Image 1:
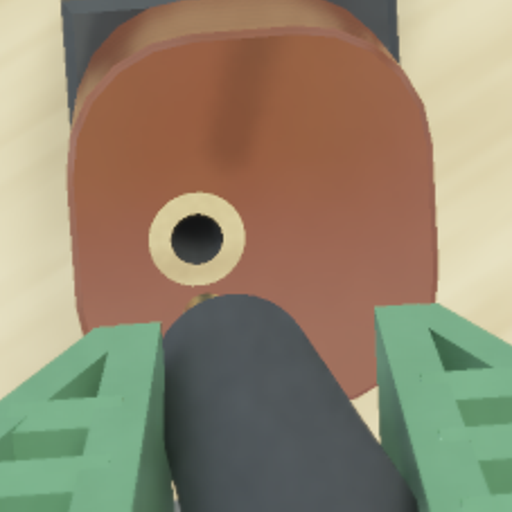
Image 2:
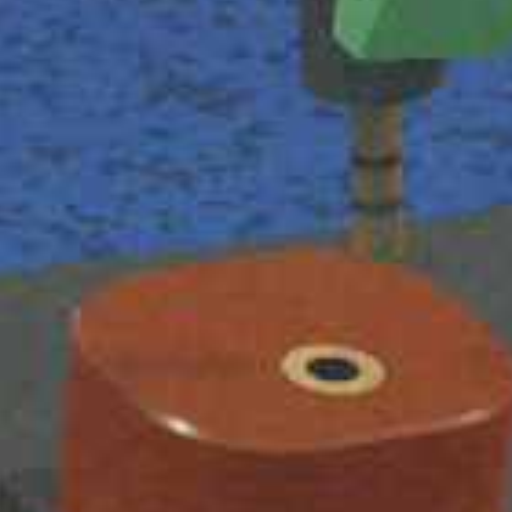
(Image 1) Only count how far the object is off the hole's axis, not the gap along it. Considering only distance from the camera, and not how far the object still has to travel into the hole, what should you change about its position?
Move it closer to the camera
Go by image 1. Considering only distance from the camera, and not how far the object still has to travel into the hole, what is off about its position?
It is too far from the camera
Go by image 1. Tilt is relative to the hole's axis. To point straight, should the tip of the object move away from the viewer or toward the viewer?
toward
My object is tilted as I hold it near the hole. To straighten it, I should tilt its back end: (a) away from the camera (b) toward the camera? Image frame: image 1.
a
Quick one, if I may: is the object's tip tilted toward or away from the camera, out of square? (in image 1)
Away
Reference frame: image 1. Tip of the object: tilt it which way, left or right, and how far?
5° to the right
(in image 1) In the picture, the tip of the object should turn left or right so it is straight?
right
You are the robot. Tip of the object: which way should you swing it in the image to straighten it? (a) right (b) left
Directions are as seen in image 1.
a
